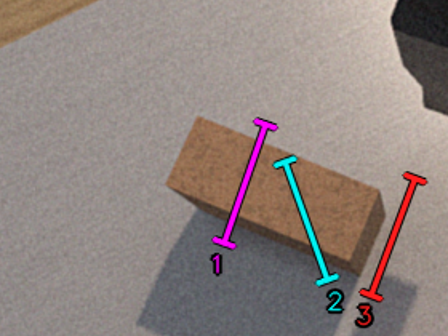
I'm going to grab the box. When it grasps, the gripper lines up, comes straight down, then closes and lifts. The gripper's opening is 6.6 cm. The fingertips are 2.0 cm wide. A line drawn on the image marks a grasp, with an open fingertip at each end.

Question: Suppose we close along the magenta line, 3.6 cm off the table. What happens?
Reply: It's held firmly, and lifts cleanly.
